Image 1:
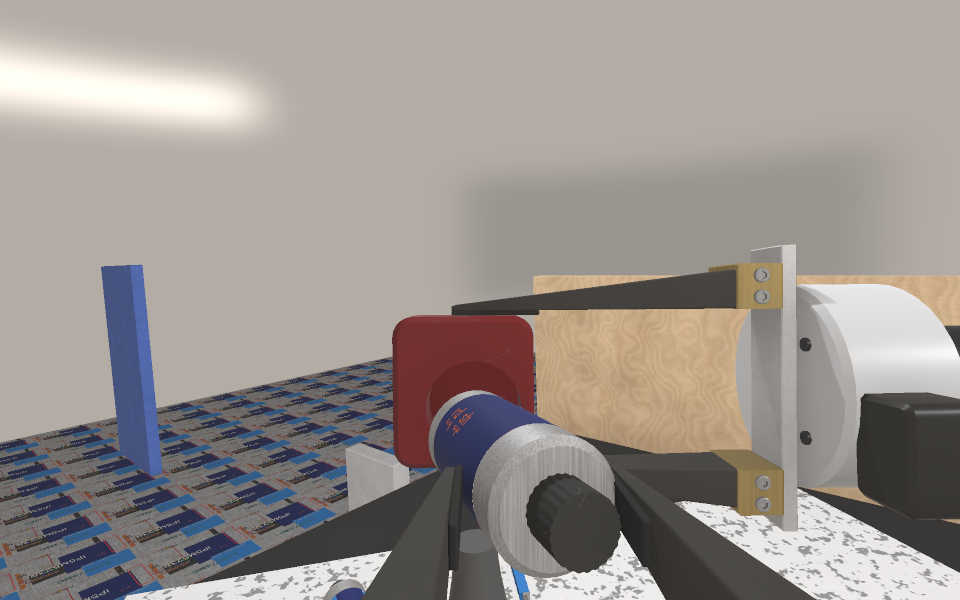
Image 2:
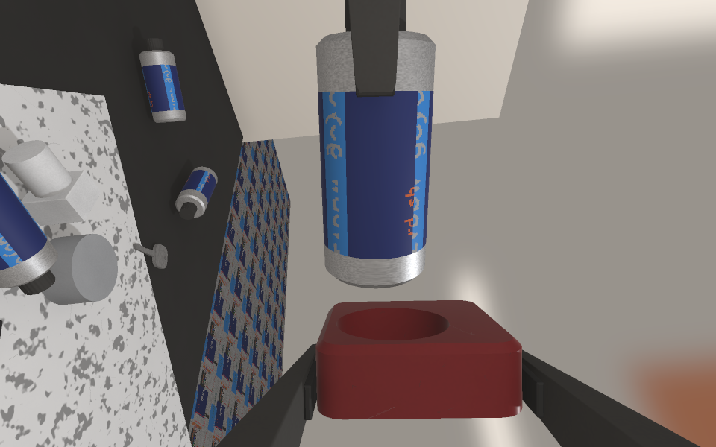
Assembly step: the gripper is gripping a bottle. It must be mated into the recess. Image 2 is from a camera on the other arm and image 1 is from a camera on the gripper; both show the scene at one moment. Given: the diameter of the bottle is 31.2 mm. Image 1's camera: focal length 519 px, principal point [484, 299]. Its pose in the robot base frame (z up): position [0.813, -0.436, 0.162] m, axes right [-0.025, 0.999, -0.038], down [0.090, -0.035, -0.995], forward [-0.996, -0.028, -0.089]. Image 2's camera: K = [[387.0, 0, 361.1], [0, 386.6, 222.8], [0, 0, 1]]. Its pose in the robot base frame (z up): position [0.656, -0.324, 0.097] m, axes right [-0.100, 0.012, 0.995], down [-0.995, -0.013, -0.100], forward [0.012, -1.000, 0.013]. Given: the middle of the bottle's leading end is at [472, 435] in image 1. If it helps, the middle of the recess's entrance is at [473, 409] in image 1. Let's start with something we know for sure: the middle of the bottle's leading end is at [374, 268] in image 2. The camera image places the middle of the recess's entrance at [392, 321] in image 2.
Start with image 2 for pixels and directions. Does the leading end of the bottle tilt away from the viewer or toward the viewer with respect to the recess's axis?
away
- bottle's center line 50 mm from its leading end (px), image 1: [530, 484]
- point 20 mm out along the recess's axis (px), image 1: [473, 422]
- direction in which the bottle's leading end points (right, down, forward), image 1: [-0.30, 0.01, 0.95]
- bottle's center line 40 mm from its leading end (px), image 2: [375, 139]
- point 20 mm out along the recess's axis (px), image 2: [391, 258]
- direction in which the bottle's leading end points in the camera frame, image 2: [0.01, 0.95, 0.32]
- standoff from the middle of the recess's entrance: 17 mm
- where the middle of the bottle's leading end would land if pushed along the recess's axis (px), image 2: [375, 321]
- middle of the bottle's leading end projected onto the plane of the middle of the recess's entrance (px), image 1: [473, 423]
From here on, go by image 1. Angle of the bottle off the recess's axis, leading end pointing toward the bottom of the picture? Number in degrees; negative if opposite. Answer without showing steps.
+1
